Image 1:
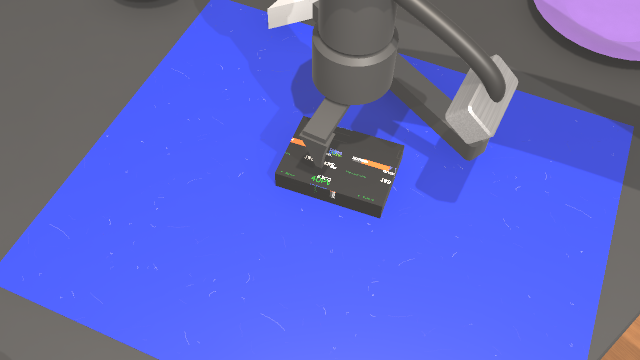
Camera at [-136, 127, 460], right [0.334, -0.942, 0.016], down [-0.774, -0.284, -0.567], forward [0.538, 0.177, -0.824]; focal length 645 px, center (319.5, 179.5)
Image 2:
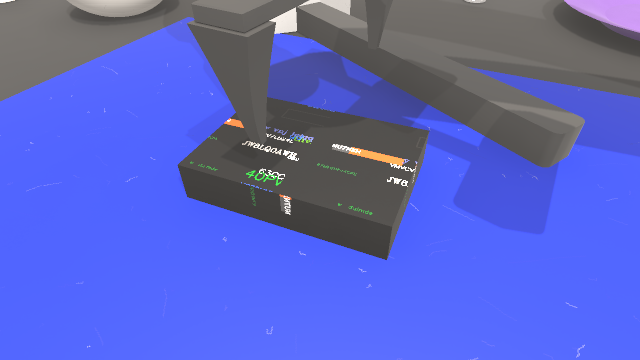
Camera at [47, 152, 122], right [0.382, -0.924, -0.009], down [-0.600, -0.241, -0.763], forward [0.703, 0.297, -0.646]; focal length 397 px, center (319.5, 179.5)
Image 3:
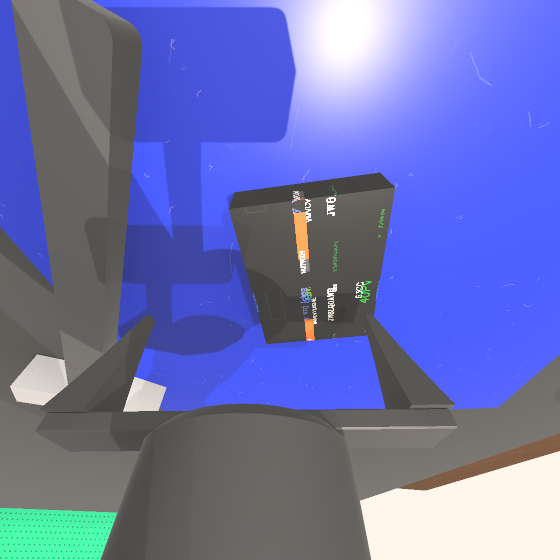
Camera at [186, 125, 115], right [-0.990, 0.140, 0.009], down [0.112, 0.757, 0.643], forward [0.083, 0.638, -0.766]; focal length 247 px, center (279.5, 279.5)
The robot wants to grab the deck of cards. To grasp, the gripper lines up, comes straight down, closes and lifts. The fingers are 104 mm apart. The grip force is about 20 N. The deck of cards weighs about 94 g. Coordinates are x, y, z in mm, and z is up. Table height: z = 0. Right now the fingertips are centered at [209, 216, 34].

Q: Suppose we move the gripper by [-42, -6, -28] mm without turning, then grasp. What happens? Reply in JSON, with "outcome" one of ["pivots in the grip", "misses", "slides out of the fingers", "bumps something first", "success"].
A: {"outcome": "success"}

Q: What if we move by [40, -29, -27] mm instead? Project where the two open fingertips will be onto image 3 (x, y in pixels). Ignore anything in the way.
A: [73, 248] and [275, 247]

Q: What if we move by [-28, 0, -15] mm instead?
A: [213, 292] and [408, 290]

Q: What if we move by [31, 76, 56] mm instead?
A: [123, 501] and [321, 498]

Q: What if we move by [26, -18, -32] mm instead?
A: [116, 257] and [303, 255]

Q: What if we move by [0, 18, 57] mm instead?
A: [116, 471] and [401, 468]

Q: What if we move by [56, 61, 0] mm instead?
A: [117, 386] and [272, 385]

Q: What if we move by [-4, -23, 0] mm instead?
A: [137, 283] and [376, 281]
